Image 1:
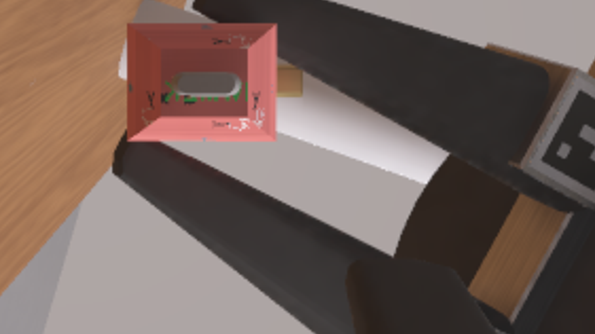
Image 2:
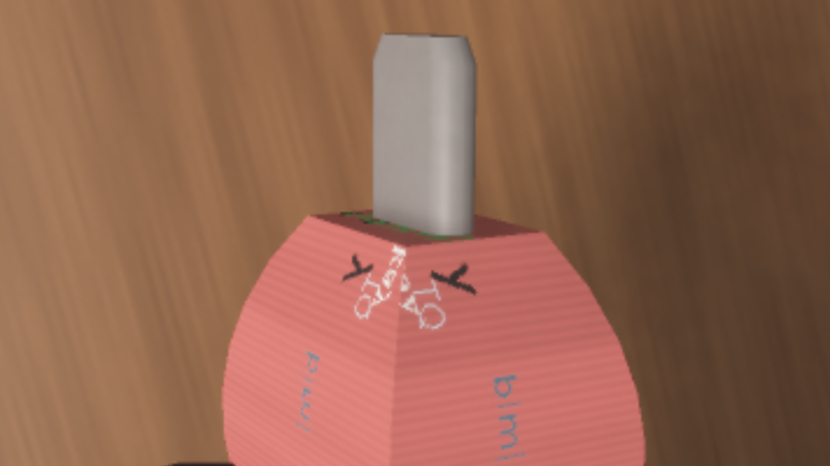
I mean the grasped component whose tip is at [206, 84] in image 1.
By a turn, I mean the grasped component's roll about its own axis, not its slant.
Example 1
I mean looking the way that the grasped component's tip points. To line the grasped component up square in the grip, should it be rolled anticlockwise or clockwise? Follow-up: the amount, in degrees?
Anticlockwise, 28 deg

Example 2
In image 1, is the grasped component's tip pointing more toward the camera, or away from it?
Toward

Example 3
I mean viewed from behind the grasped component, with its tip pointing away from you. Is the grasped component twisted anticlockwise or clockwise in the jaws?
Clockwise
